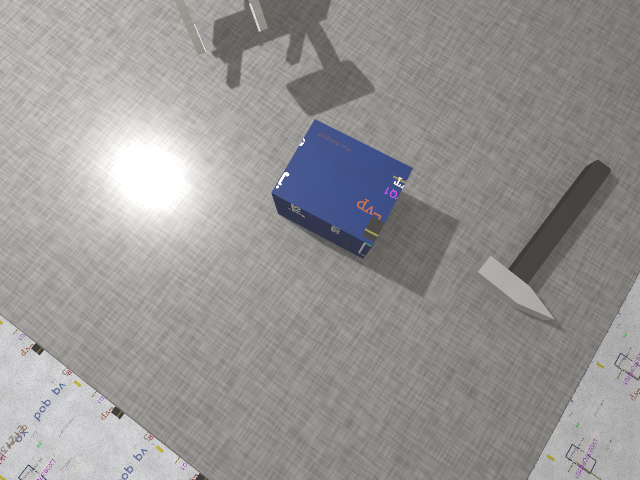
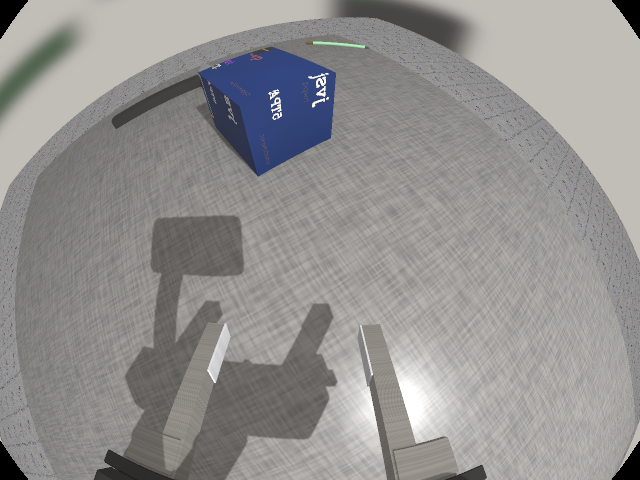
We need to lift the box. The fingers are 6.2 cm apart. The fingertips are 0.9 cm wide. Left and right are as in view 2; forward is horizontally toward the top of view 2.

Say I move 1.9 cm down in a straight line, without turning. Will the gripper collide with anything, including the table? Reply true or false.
false
